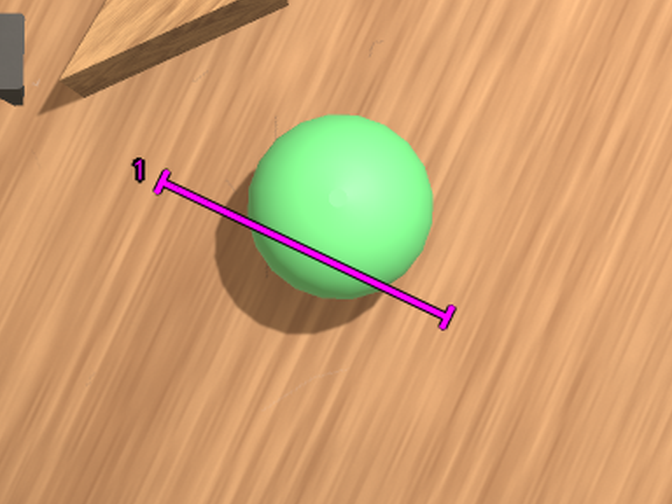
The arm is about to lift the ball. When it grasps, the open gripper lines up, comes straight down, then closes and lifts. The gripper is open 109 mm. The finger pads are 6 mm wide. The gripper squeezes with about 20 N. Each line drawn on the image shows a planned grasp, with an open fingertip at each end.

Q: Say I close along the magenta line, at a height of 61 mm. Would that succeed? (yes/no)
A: no
